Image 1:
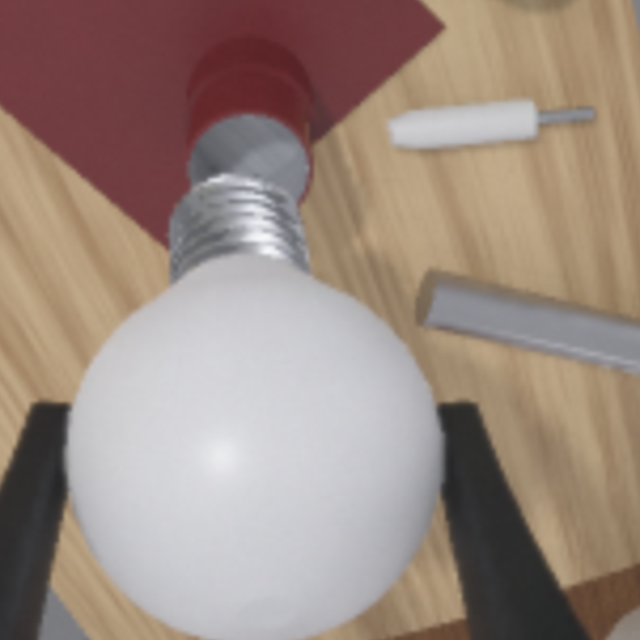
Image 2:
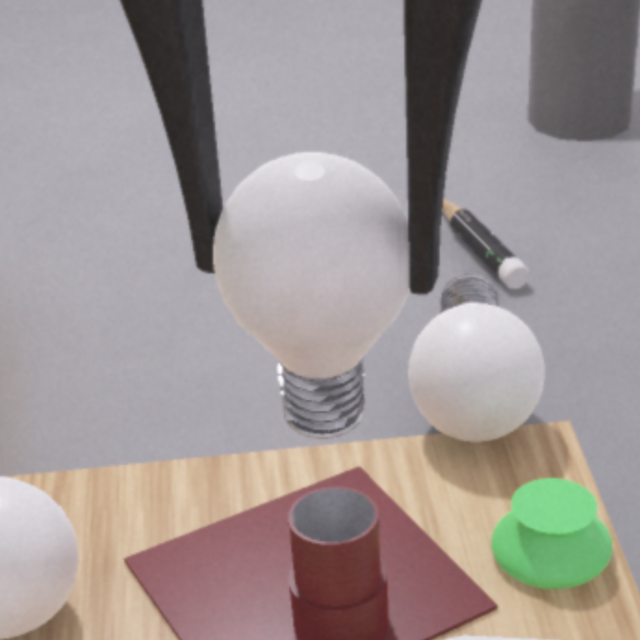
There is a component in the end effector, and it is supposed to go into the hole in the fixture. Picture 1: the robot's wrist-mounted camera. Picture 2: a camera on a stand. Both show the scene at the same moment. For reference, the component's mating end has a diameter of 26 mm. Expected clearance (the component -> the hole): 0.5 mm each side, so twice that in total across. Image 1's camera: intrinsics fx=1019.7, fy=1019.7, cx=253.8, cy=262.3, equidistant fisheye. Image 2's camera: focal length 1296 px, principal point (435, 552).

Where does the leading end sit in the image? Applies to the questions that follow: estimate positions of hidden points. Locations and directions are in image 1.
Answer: (236, 226)
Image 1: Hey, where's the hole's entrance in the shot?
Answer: (248, 171)
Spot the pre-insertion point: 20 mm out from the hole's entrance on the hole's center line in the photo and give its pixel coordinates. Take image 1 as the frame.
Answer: (248, 210)
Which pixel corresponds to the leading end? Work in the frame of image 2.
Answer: (323, 411)
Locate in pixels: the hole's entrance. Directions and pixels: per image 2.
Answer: (333, 514)
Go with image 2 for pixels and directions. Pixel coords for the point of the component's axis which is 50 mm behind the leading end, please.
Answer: (316, 282)
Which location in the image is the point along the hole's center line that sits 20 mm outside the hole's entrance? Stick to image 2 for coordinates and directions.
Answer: (329, 465)
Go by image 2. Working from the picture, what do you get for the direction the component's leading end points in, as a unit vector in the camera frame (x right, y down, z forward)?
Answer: [-0.02, 0.64, 0.77]
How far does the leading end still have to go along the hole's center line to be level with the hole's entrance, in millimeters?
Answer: 37 mm
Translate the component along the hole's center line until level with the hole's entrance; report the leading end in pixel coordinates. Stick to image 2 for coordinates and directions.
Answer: (330, 504)
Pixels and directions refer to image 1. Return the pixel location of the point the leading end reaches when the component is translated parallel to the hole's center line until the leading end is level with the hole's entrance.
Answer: (238, 150)
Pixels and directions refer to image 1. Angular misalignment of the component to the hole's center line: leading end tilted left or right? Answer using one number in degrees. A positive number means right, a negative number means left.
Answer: -4
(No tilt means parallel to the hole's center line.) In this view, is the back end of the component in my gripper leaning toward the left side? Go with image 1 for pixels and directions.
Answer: No
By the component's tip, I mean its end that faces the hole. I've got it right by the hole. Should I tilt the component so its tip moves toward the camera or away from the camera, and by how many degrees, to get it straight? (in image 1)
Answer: Tip away from the camera, 8°
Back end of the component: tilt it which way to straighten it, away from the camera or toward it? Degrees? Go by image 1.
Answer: Toward the camera, 8°
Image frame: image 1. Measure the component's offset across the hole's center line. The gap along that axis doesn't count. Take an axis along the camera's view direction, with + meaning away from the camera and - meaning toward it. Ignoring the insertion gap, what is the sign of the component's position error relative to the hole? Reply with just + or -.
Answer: -
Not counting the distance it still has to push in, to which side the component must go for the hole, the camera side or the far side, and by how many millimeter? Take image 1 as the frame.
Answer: To the far side, 5 mm.
